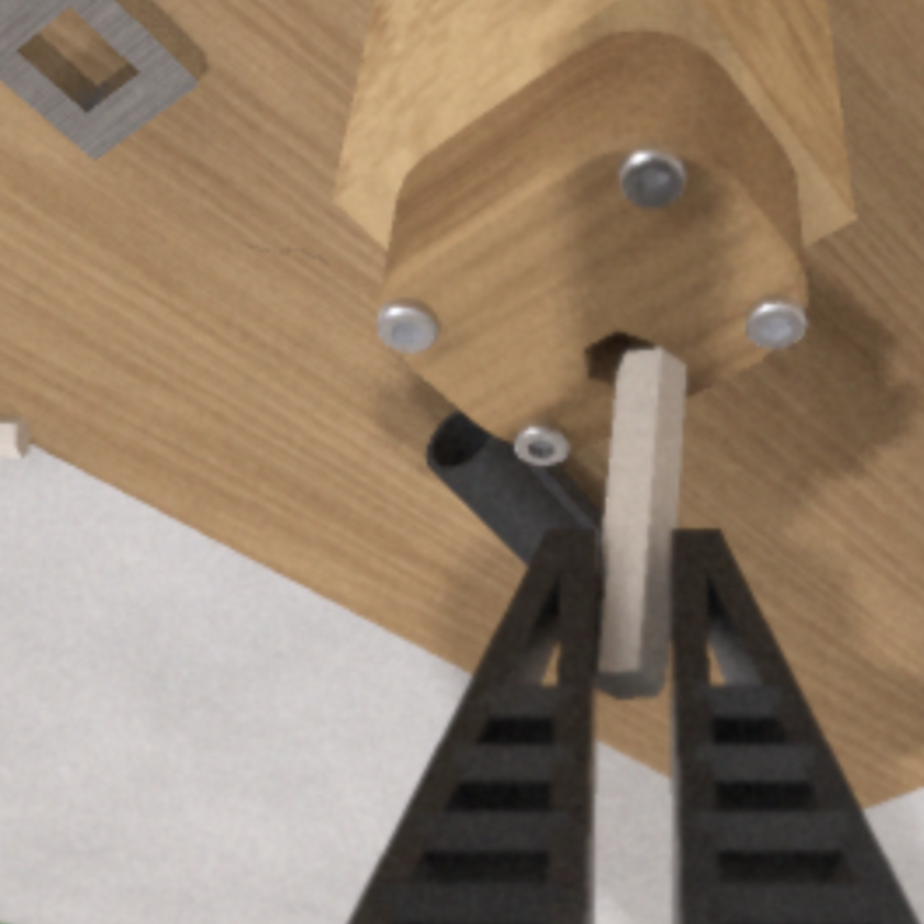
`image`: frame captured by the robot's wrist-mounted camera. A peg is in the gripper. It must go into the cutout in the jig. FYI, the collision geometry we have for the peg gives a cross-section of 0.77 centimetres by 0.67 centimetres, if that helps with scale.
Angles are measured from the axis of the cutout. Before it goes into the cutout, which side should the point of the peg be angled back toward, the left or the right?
It should be angled back toward the left.

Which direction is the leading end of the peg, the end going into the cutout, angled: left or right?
right

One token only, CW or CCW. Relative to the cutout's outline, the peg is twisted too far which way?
CW

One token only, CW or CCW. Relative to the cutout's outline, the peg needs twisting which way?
CCW

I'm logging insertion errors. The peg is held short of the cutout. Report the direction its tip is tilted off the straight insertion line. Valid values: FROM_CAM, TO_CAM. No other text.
TO_CAM

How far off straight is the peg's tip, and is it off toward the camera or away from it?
9°, toward the camera

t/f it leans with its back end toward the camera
false

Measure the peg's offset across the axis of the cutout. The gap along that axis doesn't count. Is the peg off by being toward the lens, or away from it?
Toward the lens, 2 mm.

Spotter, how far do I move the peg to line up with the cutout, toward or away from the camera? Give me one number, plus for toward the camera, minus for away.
-2 mm

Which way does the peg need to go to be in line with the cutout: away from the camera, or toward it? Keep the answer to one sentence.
It needs to go away from the camera.

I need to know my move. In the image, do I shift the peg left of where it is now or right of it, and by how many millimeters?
Left of it, 3 mm
